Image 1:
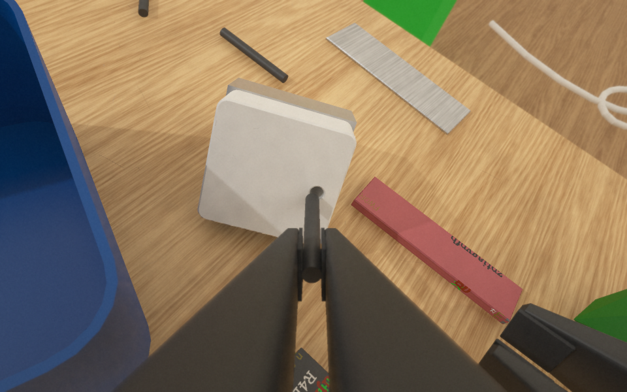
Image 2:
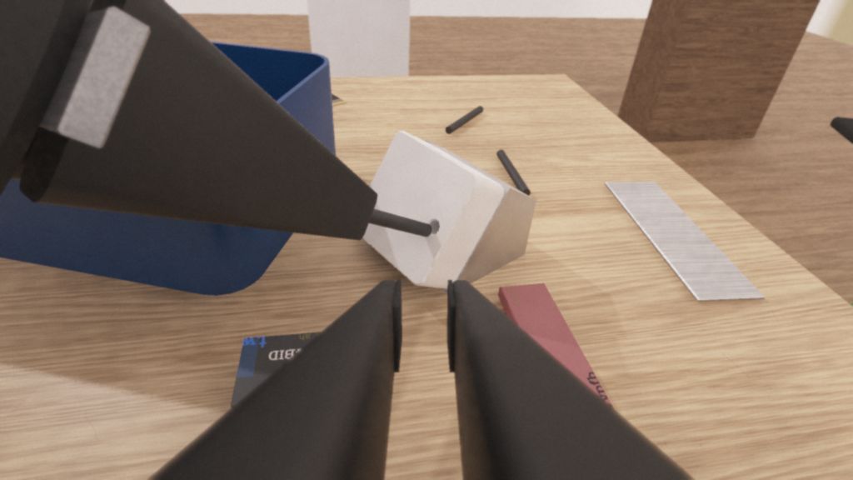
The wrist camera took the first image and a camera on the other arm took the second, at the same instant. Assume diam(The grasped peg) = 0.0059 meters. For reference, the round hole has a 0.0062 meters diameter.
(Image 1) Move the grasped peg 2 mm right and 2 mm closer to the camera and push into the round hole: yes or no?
Yes. It's already straight, so go ahead.

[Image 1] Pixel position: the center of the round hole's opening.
(316, 193)

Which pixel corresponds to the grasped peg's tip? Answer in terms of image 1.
(312, 199)

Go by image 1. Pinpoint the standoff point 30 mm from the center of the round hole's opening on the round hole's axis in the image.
(317, 227)

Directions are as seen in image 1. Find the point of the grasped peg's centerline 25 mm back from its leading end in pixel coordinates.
(312, 227)

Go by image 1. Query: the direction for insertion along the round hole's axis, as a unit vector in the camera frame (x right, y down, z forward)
[0.00, -0.41, 0.91]

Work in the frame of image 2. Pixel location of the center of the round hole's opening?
(433, 227)

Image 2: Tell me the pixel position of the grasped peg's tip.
(426, 230)

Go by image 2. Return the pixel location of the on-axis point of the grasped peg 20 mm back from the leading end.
(395, 222)

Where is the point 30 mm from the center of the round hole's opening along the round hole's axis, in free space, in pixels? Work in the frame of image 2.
(385, 214)

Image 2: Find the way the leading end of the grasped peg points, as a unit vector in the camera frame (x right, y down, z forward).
[0.63, 0.15, 0.77]

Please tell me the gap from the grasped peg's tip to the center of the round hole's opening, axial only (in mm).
1

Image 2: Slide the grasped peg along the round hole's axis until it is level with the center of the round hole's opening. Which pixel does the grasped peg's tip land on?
(428, 230)

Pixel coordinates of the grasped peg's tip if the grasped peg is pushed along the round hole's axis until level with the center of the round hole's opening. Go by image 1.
(312, 198)

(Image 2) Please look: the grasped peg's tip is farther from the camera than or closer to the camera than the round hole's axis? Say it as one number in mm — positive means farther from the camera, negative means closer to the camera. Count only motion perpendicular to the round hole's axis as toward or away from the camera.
2

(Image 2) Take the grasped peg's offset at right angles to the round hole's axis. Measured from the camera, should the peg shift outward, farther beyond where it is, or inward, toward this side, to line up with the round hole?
Inward
